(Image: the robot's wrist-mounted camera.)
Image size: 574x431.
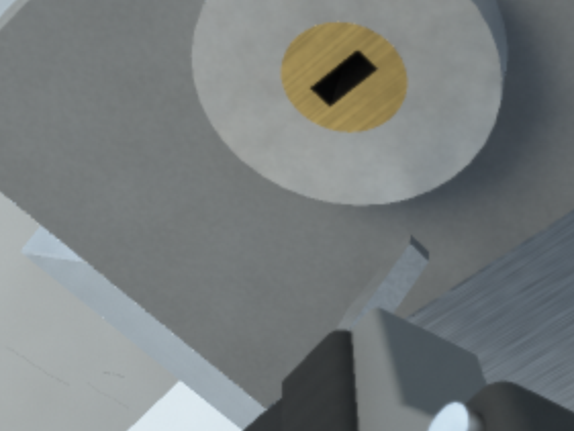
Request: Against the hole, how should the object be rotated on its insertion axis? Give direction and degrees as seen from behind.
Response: Clockwise 7°

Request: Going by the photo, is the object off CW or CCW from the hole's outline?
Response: It's off 7° CCW.

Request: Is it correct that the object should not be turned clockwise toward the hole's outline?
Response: No

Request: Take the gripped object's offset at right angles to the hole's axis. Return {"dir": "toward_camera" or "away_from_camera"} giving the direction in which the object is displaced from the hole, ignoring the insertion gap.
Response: {"dir": "away_from_camera"}

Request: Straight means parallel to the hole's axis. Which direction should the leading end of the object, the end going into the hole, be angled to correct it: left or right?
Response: left

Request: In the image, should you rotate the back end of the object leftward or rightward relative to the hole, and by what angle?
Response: Rightward, 16°

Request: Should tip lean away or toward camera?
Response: away

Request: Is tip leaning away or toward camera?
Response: toward

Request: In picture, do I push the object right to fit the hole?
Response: No
